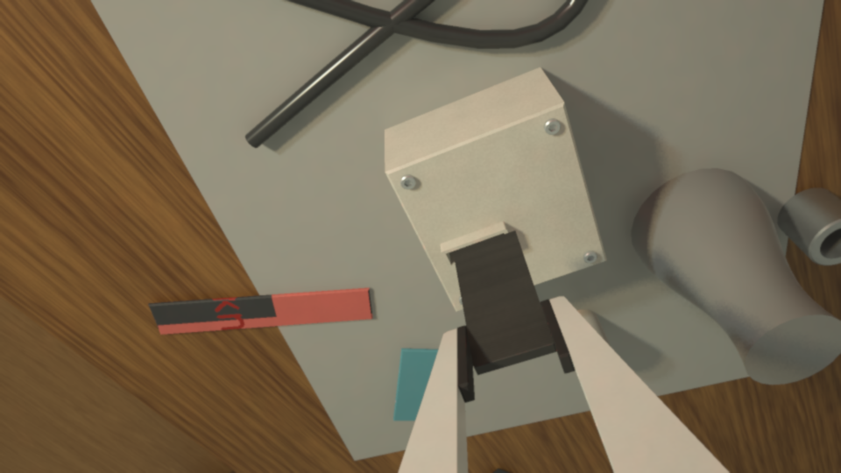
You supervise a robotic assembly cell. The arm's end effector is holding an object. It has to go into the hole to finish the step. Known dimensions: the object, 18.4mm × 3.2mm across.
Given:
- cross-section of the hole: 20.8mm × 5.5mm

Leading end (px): (485, 244)
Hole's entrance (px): (477, 249)
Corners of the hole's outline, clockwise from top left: (445, 253), (503, 232), (508, 245), (451, 265)
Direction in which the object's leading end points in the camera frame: [-0.07, -0.59, 0.81]
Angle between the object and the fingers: 19 deg
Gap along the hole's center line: 24.6 mm
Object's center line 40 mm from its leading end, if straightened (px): (512, 349)
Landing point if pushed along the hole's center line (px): (473, 198)

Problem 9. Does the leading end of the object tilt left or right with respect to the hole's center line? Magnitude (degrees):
0 deg

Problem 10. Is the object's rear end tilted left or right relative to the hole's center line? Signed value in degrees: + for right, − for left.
0

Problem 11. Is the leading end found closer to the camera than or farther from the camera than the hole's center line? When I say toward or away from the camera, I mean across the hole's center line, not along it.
Closer

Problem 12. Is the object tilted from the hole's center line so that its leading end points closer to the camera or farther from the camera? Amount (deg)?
Closer, 1 deg

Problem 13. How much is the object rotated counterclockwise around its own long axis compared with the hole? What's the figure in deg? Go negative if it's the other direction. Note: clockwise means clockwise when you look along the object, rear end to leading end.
-2

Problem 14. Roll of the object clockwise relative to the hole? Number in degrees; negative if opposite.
2
